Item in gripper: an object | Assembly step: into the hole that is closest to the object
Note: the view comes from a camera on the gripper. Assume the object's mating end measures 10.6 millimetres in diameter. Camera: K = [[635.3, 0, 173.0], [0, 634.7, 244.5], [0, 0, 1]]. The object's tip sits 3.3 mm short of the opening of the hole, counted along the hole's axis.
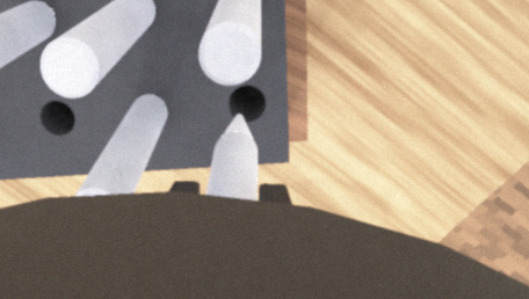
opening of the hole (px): [247, 103]
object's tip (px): [239, 117]
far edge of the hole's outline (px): [245, 122]
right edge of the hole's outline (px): [265, 105]
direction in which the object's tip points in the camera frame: [0.12, -0.47, 0.87]
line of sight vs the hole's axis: 16°
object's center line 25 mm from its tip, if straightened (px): [236, 145]
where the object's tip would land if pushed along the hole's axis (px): [239, 114]
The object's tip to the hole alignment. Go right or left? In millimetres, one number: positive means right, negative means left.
1.9
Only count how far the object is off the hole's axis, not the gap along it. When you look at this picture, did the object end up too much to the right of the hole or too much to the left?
left
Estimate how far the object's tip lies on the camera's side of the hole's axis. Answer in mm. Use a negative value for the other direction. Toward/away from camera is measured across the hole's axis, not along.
-3.3
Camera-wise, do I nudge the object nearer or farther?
nearer
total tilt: 0°
